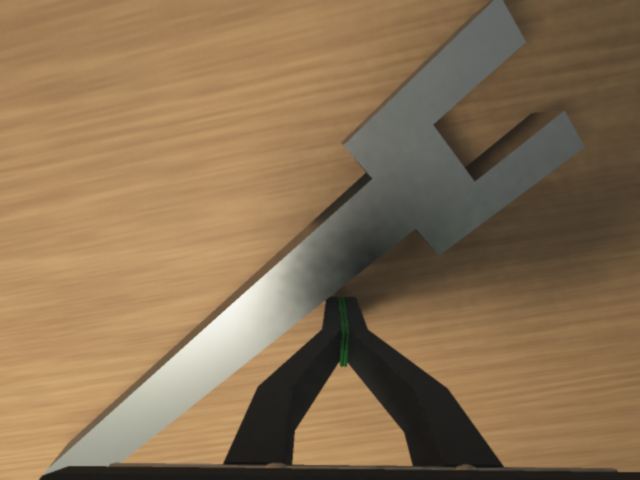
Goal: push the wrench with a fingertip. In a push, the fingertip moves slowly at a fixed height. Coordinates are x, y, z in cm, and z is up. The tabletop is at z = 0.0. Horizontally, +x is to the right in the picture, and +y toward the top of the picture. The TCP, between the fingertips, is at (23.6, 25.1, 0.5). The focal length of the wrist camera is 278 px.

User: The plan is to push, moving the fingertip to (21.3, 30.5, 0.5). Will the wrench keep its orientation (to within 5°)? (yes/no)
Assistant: no

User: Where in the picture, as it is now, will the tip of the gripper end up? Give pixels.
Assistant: (280, 189)

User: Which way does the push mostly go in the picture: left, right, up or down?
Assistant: up

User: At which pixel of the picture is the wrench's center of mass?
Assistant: (252, 316)

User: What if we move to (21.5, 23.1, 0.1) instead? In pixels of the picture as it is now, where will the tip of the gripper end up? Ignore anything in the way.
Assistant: (294, 341)
